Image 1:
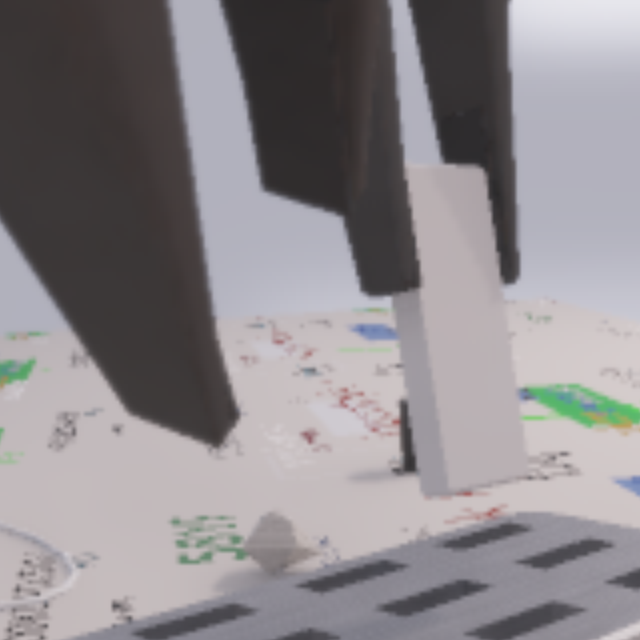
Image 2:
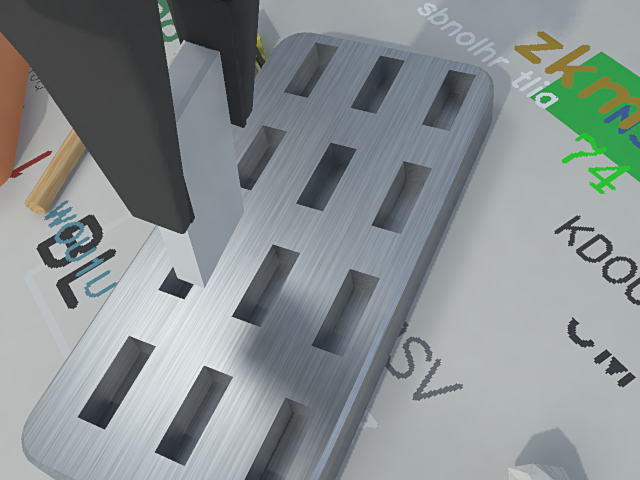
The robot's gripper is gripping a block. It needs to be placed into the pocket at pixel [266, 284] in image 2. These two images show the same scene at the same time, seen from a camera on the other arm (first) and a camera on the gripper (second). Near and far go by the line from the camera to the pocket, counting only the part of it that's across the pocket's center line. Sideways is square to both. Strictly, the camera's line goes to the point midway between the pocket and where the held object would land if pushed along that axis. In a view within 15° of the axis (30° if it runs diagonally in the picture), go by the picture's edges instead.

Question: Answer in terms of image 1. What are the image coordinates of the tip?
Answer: (477, 488)
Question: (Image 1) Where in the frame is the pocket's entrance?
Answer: (434, 597)
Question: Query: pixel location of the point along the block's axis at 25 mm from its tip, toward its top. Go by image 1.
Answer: (458, 357)
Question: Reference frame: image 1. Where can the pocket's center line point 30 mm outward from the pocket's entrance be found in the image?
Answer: (428, 445)
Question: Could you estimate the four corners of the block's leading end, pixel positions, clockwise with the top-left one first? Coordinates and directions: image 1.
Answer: (429, 498), (503, 482), (523, 480), (450, 496)
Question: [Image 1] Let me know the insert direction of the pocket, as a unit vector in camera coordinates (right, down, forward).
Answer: [0.03, 0.98, 0.19]
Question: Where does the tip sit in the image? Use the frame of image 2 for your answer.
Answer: (212, 245)
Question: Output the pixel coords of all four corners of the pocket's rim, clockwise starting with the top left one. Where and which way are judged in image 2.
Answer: (272, 244), (300, 253), (260, 327), (231, 316)
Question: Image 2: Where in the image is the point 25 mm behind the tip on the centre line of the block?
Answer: (199, 194)
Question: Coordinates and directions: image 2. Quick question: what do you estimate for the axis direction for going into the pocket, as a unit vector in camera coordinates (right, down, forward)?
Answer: [0.15, 0.56, 0.82]
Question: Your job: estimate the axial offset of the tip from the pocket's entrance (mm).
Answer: 21.9
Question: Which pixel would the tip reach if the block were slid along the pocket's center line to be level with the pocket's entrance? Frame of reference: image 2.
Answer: (233, 289)
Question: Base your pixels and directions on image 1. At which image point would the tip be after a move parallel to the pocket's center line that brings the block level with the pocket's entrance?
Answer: (481, 599)
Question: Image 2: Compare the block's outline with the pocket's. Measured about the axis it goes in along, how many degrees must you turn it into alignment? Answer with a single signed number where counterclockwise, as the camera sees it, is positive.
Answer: -3 degrees
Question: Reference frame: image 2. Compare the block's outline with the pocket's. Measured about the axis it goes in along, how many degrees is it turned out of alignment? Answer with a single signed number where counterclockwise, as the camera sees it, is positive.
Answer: +3 degrees
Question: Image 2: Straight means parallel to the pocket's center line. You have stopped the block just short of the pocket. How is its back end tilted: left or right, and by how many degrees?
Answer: Right, 6°
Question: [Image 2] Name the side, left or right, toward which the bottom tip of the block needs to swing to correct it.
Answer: right
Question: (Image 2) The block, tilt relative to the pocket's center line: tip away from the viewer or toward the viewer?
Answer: Away
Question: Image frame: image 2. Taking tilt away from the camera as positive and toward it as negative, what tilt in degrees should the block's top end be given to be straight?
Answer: +10°
